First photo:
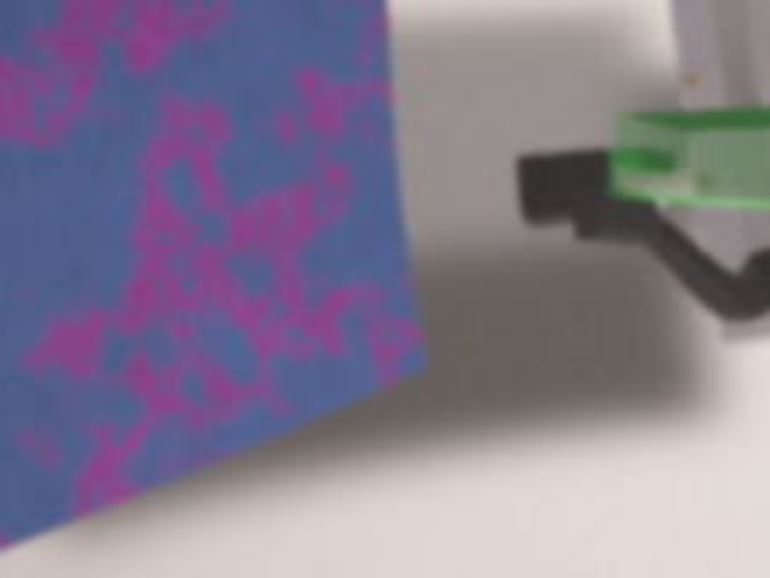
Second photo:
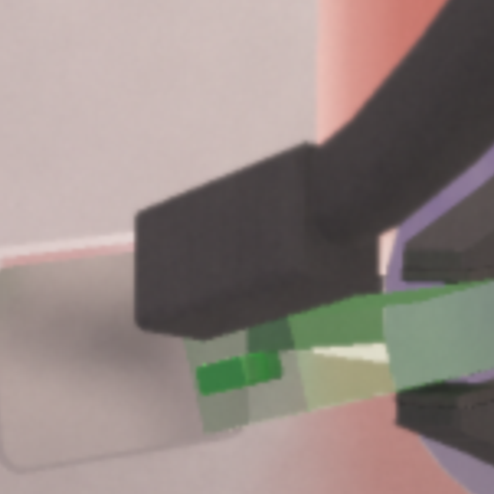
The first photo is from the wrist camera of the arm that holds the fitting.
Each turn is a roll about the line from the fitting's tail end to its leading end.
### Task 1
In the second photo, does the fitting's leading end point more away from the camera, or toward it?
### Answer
toward
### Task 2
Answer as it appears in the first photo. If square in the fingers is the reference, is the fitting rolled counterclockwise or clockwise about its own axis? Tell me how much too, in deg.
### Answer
clockwise, 16°
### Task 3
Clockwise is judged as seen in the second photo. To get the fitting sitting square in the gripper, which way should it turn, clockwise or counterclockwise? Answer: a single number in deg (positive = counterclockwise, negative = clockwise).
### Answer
-16
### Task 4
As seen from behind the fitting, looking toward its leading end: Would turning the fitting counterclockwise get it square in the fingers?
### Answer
yes
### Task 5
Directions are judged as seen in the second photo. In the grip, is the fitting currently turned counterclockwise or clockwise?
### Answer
counterclockwise
